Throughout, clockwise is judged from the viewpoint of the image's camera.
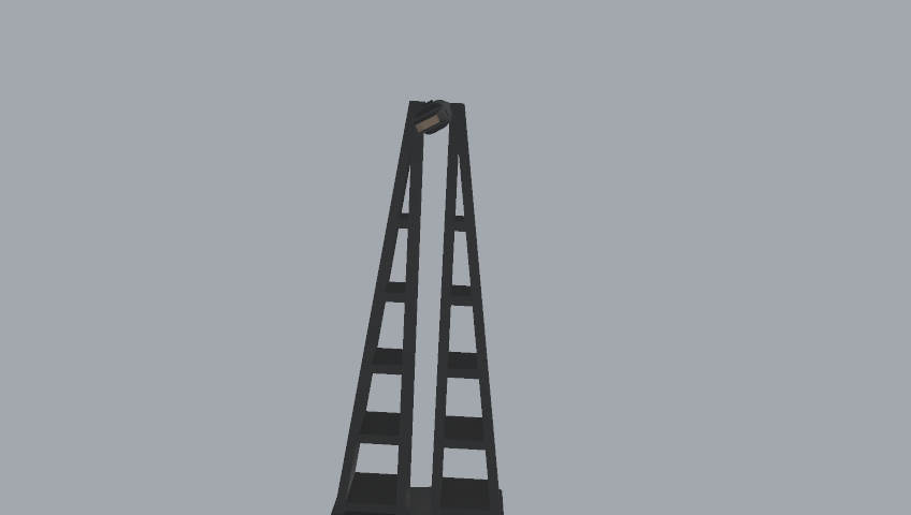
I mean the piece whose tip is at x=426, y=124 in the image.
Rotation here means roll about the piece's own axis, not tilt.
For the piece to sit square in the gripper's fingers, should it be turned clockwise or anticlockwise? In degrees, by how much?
Clockwise, 29 degrees
